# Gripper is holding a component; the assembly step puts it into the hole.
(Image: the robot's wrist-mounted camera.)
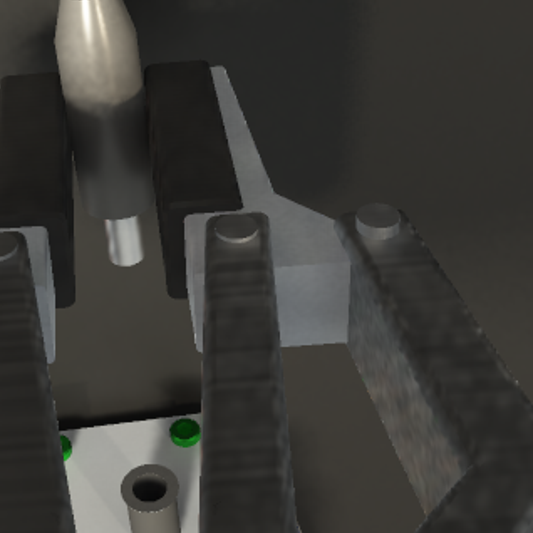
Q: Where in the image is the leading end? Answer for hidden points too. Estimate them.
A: (127,258)
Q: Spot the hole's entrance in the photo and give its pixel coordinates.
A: (149,487)
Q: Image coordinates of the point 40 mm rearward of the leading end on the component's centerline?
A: (92,15)
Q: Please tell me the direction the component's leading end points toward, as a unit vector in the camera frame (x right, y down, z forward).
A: [0.14, 0.85, 0.50]
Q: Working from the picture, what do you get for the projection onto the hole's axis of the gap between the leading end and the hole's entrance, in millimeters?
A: 50 mm
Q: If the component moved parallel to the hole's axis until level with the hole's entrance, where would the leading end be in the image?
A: (158,477)
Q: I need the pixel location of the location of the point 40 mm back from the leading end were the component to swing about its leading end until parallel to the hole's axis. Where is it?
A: (94,24)
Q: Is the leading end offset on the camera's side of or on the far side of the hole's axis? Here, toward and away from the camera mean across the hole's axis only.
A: far side
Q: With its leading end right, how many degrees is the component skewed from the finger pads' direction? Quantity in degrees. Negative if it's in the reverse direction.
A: 3
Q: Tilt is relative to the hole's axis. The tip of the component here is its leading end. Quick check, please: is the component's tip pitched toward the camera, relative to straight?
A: Yes
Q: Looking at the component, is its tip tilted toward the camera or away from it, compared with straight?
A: toward
